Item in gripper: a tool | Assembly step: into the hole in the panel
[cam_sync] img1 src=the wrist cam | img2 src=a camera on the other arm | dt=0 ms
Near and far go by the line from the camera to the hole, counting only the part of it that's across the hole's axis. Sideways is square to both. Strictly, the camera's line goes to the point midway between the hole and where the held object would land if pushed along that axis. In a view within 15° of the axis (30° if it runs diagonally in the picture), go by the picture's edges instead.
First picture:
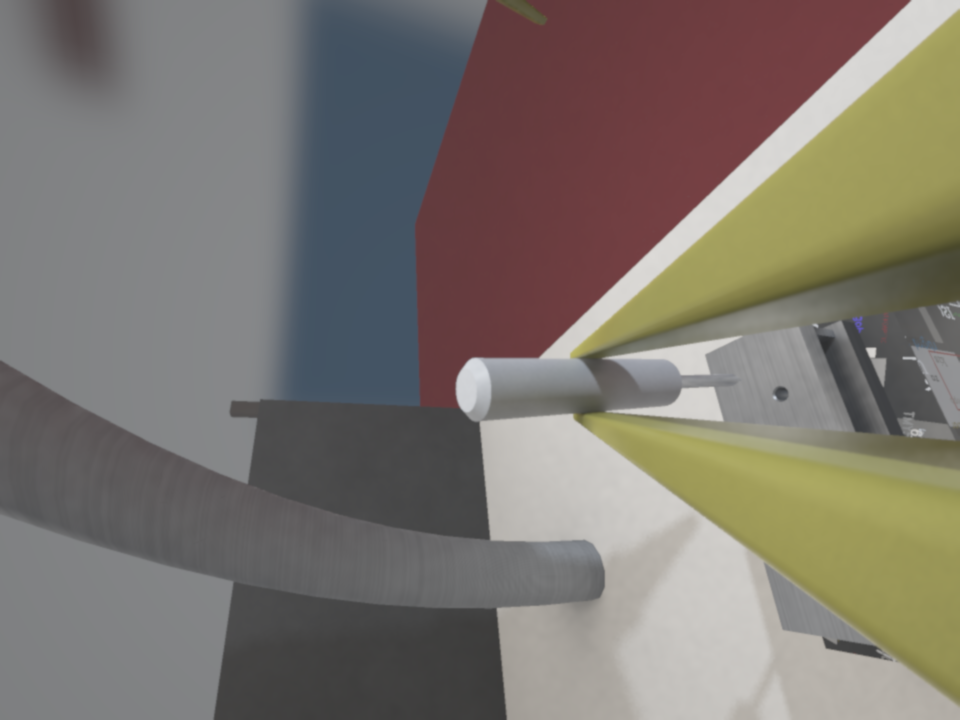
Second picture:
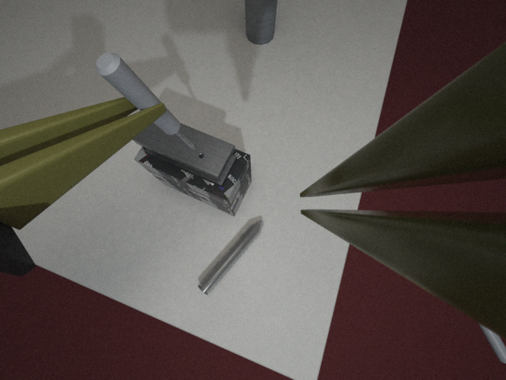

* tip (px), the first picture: [741, 379]
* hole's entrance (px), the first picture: [780, 393]
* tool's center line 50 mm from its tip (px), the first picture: [629, 383]
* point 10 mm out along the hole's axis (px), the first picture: [759, 392]
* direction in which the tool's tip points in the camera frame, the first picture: [0.87, 0.00, 0.50]
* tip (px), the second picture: [194, 149]
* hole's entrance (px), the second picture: [201, 155]
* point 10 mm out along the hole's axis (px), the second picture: [198, 151]
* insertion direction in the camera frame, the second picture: [0.01, 0.30, 0.95]
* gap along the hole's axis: 23.2 mm
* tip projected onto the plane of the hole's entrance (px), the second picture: [200, 160]
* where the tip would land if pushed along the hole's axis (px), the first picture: [791, 384]
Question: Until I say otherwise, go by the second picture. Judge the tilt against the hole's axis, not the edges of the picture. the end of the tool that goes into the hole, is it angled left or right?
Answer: right
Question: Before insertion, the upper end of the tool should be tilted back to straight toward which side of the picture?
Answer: Right
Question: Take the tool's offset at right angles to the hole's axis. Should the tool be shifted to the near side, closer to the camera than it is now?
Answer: No
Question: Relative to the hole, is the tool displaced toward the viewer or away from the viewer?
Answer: Toward the viewer
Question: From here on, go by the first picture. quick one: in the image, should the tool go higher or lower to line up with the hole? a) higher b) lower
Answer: b
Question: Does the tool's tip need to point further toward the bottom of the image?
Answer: Yes
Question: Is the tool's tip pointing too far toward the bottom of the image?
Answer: No
